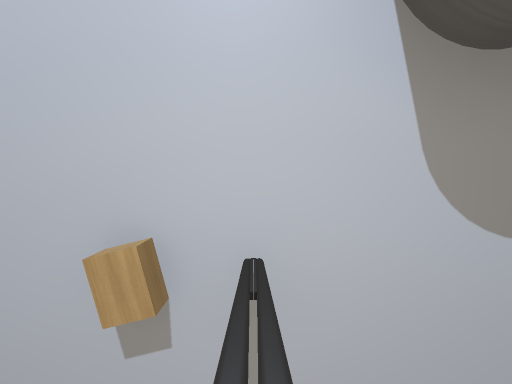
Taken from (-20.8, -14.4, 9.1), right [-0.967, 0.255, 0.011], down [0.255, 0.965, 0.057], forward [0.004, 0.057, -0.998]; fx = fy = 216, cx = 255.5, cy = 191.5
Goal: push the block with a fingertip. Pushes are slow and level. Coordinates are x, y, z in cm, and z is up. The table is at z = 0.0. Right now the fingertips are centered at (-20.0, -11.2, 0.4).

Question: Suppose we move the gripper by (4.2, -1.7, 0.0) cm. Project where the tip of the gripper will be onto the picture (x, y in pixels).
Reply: (142, 247)

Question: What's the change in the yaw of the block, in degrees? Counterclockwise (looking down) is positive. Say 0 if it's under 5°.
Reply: 27
